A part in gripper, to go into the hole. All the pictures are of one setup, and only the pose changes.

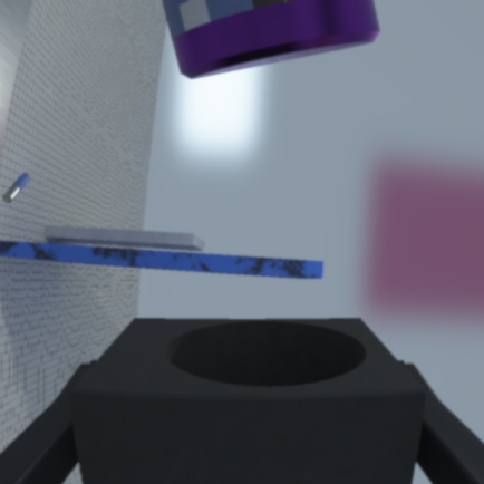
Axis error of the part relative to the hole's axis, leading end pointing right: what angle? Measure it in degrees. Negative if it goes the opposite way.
12
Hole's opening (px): [266, 347]

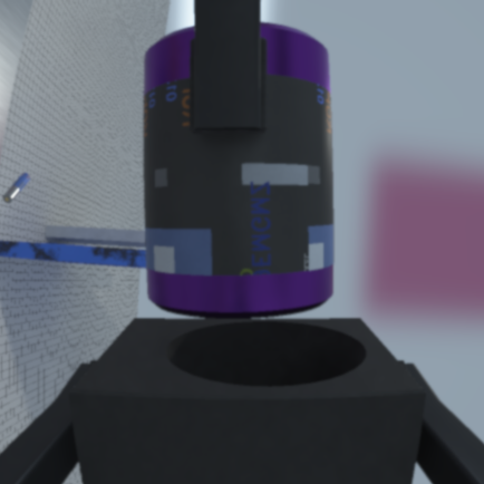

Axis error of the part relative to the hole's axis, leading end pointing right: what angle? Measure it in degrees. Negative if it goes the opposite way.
1
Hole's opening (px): [266, 347]

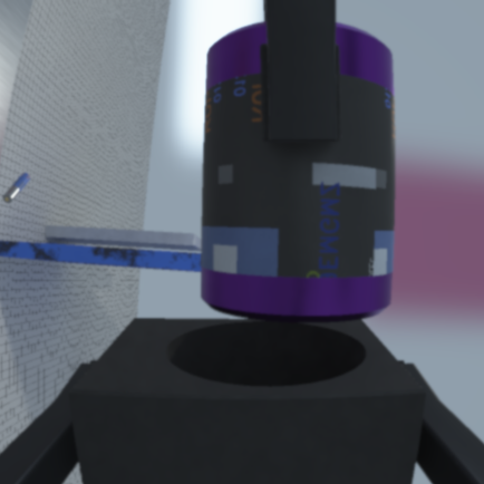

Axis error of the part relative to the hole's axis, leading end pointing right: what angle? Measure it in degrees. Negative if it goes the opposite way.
-1
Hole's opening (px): [266, 347]

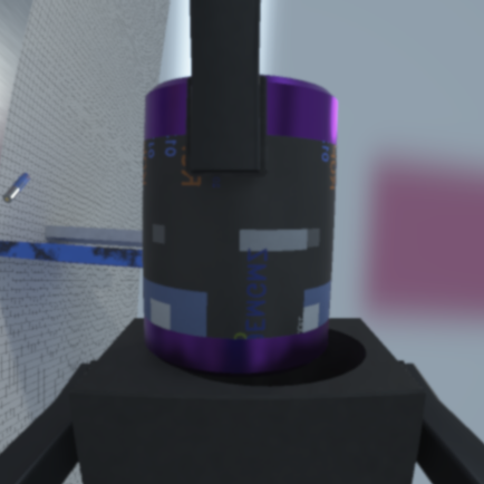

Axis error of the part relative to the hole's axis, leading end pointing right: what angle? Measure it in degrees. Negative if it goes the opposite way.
-1
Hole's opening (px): [266, 347]

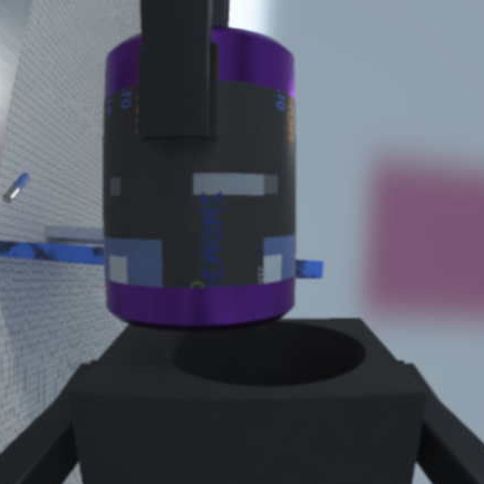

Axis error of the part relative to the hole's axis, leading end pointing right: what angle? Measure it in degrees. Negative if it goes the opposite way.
0
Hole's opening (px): [266, 347]

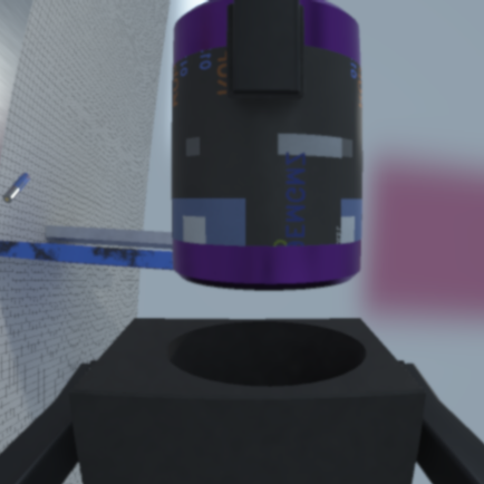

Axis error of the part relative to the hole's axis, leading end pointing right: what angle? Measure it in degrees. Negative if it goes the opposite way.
0
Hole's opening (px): [266, 347]

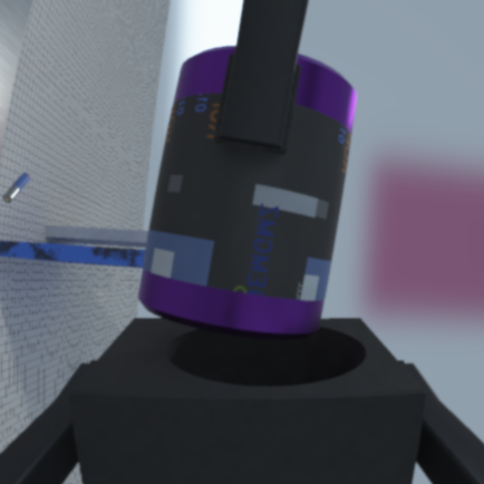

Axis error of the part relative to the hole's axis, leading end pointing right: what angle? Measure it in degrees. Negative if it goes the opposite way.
-10
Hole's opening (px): [266, 347]

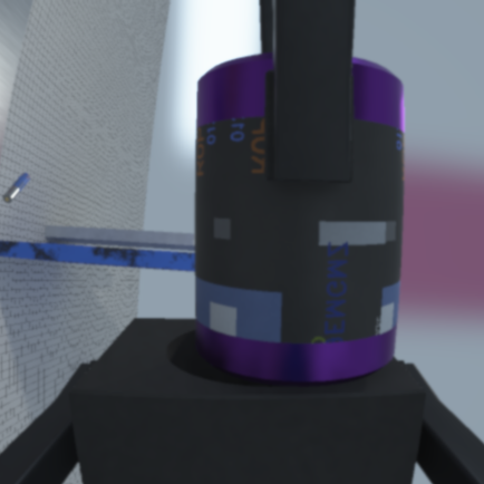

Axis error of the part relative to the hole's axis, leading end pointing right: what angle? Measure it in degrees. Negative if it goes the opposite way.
-1
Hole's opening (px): [266, 347]
